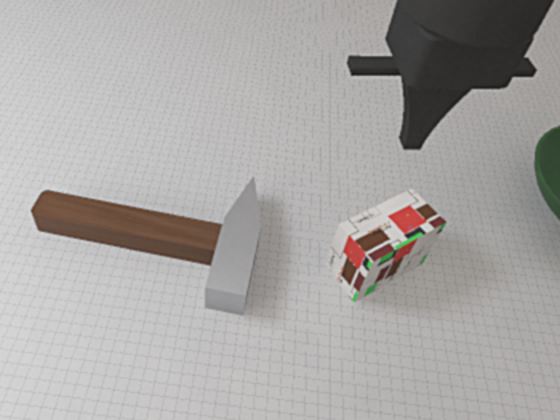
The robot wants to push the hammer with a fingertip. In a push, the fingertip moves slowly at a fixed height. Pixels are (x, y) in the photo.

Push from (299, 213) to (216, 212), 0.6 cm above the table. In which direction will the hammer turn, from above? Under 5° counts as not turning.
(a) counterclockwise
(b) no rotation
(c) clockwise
a
